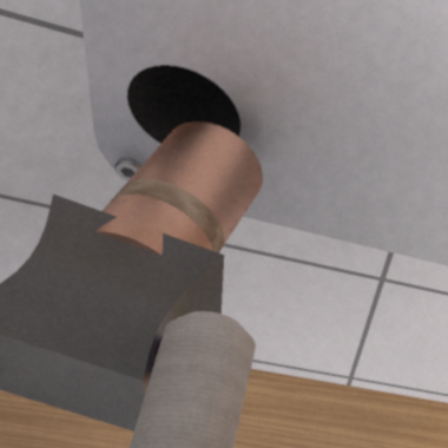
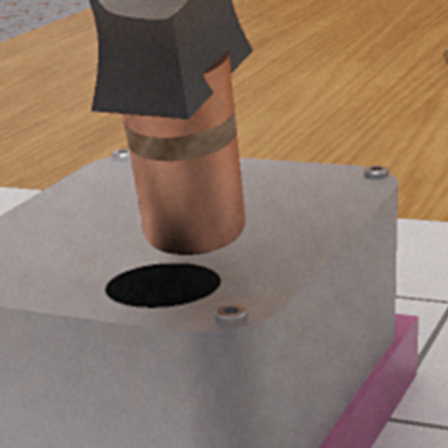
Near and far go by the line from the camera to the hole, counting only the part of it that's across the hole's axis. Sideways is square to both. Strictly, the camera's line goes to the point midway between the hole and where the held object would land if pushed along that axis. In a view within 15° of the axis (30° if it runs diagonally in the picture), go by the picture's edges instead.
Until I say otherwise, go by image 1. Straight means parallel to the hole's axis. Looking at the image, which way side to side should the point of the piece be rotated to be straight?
Left
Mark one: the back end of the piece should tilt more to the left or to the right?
right
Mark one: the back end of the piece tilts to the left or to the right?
left
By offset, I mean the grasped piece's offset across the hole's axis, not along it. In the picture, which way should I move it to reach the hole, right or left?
left
